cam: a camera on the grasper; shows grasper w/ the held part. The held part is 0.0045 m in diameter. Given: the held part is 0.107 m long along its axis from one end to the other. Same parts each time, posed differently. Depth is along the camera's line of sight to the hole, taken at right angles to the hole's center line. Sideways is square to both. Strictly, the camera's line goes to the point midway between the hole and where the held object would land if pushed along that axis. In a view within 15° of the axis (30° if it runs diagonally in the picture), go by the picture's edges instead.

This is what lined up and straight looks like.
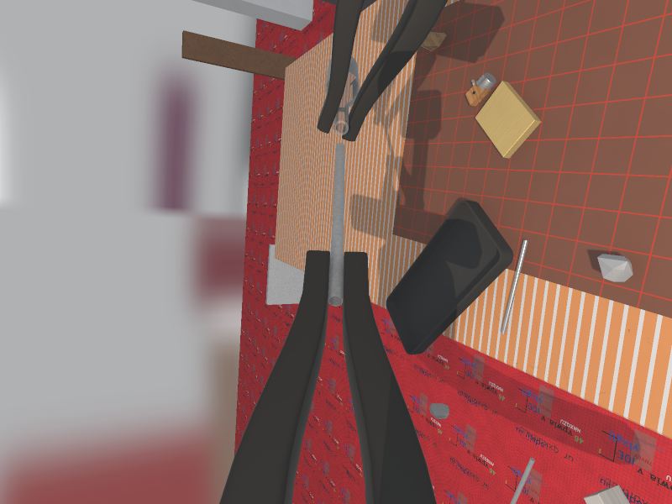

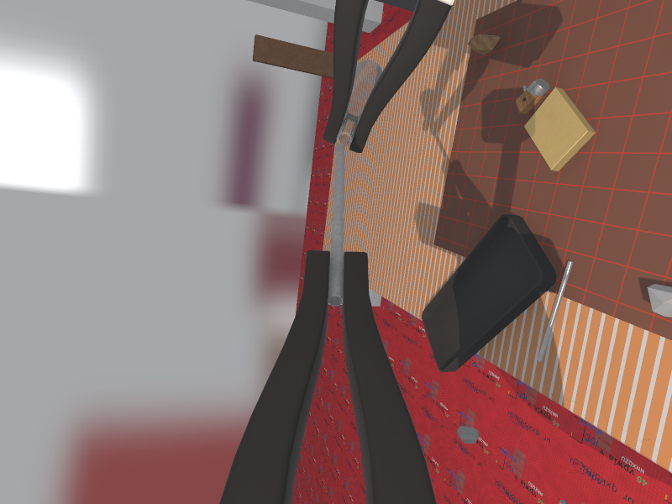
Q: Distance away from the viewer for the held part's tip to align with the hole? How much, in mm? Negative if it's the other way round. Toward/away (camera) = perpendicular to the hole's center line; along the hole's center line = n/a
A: +2
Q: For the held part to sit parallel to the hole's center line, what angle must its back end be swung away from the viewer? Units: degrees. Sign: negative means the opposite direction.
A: +3
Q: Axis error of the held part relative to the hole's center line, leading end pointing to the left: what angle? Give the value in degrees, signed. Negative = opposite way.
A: +8
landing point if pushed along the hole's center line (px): [344, 136]
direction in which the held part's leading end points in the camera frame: [0.02, -0.63, 0.78]

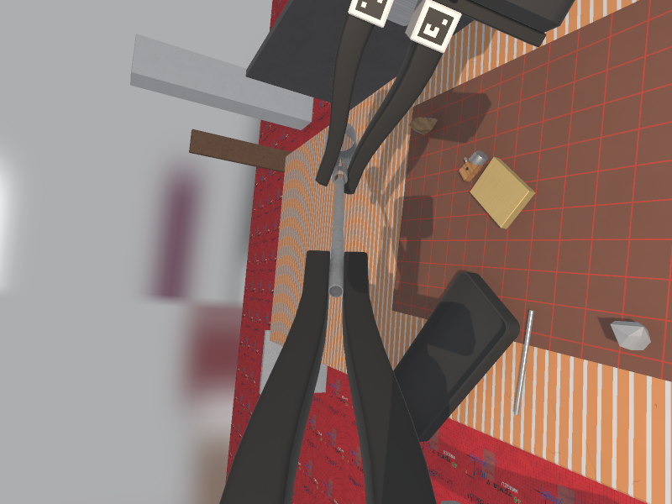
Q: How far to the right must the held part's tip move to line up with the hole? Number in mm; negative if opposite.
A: 0
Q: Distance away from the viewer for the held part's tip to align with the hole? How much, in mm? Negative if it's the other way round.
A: 0
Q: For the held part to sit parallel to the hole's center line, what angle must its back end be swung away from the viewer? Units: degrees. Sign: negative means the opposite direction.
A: 0
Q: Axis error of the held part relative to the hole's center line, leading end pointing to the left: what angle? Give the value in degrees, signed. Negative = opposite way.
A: 0
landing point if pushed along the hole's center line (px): [339, 178]
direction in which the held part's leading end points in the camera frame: [0.02, -0.45, 0.89]

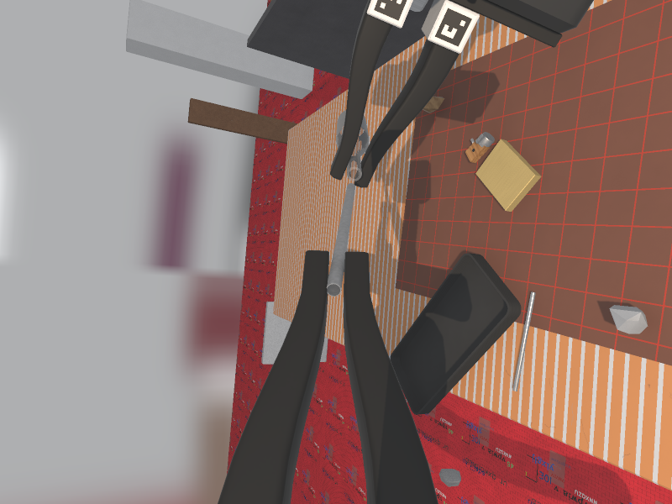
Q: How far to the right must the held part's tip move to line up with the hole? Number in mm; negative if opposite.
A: +2
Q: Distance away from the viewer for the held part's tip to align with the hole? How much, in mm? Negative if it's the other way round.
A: -2
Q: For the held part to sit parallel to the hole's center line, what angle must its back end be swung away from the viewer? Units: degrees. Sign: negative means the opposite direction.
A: +6
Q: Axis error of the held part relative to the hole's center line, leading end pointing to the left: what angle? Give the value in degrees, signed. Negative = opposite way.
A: -3
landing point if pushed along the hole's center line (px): [350, 177]
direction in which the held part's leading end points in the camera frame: [0.08, -0.42, 0.90]

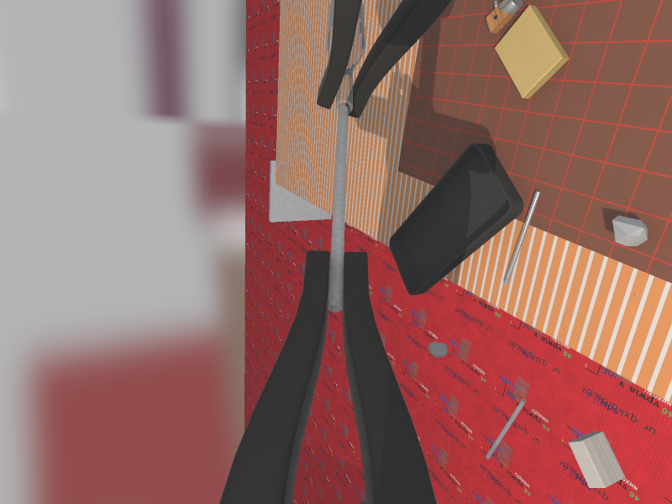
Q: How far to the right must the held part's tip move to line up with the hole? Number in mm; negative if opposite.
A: 0
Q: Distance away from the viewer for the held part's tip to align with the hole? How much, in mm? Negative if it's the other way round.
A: +2
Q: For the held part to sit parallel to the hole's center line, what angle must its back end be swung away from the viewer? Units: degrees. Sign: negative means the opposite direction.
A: 0
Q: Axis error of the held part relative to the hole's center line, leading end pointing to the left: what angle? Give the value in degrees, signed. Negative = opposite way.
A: 0
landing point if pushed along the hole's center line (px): [343, 103]
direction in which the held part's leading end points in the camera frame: [0.03, -0.78, 0.62]

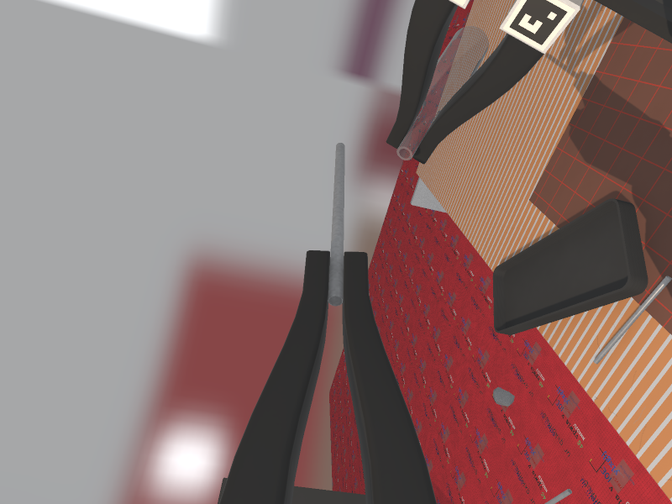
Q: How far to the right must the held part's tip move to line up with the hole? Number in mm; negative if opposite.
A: +28
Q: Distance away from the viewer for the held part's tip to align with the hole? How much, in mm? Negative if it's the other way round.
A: -13
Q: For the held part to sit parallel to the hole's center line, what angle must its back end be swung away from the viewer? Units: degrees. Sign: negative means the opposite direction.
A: +26
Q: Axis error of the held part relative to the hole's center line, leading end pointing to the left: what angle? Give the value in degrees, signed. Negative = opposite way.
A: +16
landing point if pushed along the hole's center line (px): [347, 137]
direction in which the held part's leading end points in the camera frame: [0.02, -0.63, 0.78]

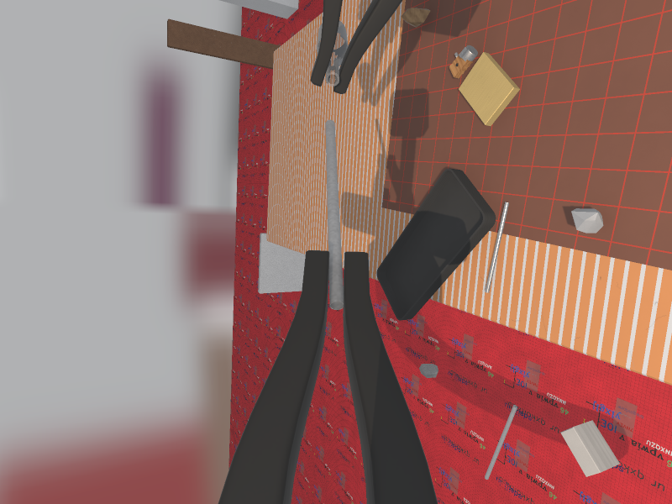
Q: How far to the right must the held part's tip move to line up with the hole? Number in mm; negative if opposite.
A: +1
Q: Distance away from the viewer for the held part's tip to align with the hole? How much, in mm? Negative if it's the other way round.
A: -1
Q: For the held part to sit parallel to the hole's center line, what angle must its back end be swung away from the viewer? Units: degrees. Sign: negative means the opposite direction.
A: -7
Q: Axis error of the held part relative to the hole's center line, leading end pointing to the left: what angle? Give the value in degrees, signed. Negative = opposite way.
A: +1
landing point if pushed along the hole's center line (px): [330, 80]
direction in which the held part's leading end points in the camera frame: [-0.03, -0.73, 0.68]

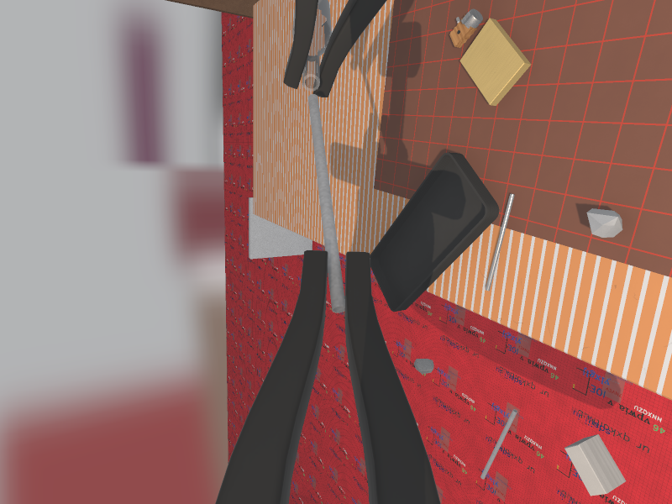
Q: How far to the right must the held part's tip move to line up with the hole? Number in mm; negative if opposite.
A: -1
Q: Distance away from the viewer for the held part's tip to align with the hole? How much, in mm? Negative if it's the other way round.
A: -2
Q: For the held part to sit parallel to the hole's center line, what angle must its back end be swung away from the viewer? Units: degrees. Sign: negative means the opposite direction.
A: -9
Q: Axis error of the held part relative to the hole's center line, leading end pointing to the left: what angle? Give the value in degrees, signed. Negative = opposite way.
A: +5
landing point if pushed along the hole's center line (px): [313, 87]
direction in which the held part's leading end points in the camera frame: [-0.11, -0.82, 0.56]
